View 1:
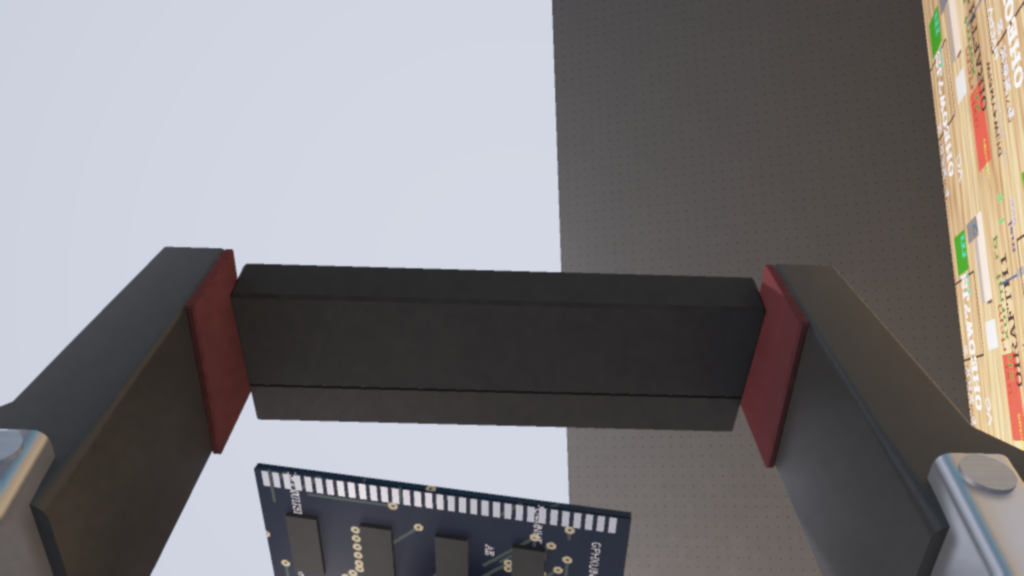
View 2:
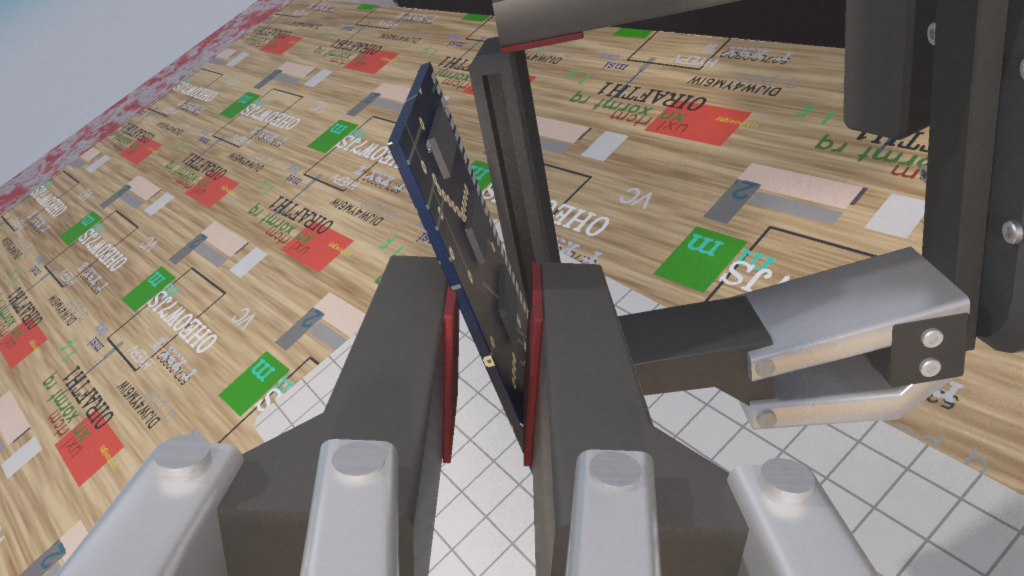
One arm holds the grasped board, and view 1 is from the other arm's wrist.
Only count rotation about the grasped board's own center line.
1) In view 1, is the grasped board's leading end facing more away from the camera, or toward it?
Toward
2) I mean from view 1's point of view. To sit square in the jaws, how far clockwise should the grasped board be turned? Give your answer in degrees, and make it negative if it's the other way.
-22.1
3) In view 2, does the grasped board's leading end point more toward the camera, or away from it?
Away
